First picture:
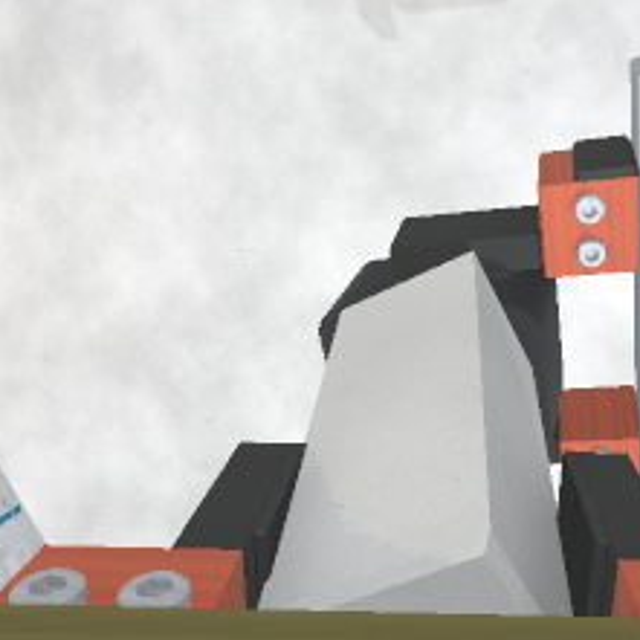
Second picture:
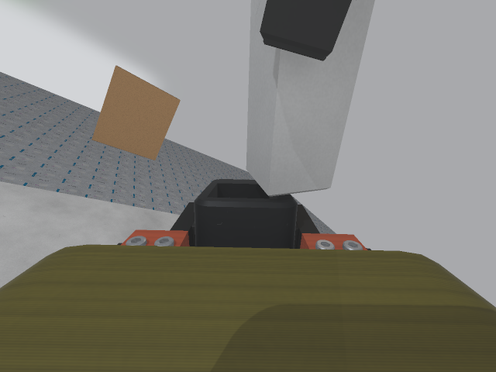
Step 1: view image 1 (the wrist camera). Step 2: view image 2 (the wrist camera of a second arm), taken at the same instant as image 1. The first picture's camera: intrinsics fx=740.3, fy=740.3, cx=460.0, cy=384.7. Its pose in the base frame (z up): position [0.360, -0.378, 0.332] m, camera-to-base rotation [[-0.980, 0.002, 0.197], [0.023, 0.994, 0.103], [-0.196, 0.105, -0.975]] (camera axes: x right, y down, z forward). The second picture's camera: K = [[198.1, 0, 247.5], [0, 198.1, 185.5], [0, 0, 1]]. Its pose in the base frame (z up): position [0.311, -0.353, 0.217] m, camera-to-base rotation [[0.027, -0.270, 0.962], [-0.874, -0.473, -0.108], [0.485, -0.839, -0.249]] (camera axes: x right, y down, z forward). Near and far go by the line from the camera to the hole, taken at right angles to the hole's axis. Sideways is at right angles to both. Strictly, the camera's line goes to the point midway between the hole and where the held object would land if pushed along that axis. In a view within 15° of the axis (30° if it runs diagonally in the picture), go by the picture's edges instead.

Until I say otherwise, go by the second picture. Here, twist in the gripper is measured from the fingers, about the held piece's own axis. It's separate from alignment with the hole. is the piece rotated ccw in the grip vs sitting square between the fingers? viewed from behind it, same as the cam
yes

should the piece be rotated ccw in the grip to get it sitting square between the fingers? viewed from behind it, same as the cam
no

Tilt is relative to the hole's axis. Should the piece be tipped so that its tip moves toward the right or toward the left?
Its tip should move toward the right.

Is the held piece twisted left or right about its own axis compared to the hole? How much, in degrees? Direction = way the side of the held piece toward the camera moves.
17.7° right

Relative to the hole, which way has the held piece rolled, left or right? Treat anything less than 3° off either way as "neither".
Right

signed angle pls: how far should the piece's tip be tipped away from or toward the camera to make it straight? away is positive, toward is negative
-13.3°

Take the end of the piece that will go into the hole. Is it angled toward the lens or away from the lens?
Away from the lens

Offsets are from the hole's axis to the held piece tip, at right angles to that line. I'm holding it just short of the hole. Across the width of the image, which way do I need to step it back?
To the left.
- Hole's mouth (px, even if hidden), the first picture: (452, 398)
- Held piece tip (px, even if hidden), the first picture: (439, 336)
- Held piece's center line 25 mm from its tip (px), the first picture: (436, 419)
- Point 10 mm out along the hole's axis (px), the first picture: (439, 430)
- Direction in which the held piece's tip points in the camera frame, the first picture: [-0.01, -0.54, 0.84]
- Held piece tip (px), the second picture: (284, 180)
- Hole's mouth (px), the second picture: (243, 189)
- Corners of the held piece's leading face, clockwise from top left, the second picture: (249, 172), (294, 168), (325, 189), (269, 196)
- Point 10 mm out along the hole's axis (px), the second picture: (243, 165)
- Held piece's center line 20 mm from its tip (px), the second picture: (290, 129)
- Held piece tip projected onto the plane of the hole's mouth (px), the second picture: (283, 191)
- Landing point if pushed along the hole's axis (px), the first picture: (445, 323)

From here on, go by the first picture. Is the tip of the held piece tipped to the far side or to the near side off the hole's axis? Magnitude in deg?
6.8° to the far side

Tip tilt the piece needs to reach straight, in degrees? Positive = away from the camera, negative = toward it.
-6.8°
